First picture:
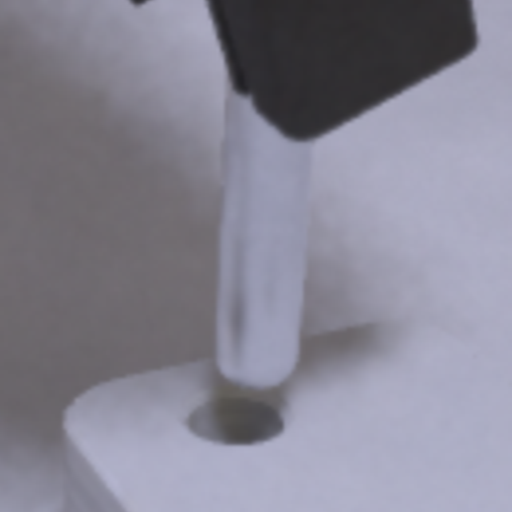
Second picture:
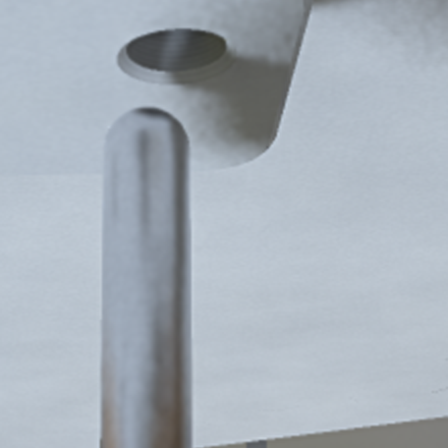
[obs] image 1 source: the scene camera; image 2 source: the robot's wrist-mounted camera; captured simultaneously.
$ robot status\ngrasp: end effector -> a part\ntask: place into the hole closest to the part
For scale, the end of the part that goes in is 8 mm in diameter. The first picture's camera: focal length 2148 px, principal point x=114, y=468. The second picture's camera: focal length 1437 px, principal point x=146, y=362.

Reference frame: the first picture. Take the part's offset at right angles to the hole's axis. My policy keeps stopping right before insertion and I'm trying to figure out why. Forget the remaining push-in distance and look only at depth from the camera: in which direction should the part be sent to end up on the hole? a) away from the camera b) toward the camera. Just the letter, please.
a

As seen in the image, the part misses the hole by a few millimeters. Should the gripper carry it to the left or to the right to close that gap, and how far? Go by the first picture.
To the left, 1.7 mm

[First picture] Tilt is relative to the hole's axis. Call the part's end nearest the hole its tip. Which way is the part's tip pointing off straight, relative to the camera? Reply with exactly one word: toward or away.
away

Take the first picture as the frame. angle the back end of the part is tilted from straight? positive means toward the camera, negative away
+2°

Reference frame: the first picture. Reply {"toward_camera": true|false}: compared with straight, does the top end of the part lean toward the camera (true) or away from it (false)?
{"toward_camera": true}
